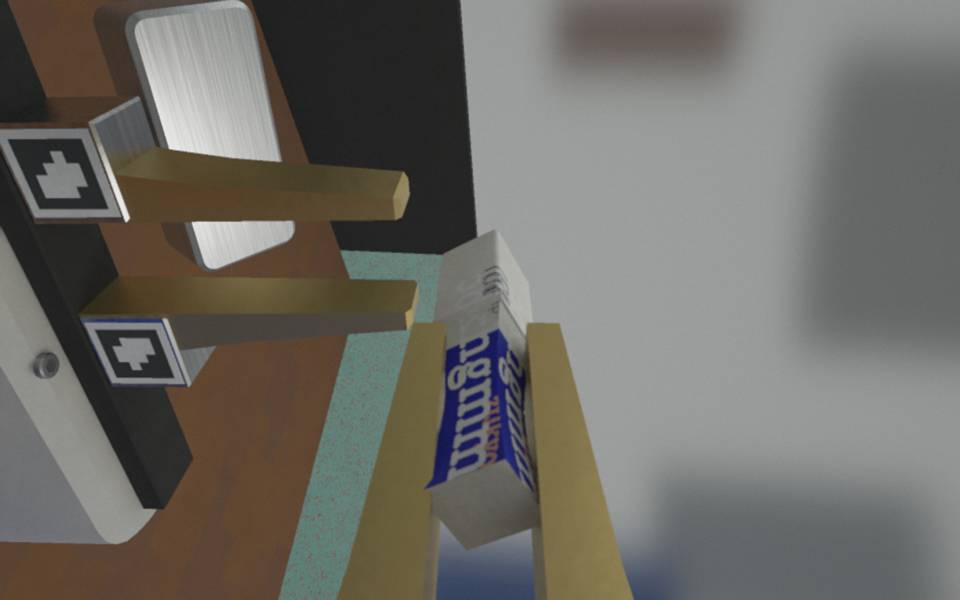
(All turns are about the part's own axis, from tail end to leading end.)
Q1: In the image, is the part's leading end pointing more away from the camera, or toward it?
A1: Away
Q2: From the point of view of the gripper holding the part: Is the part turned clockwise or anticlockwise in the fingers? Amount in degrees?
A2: 28 degrees anticlockwise
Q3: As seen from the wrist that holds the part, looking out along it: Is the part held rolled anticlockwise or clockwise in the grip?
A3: Anticlockwise
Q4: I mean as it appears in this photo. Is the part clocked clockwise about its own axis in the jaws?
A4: No
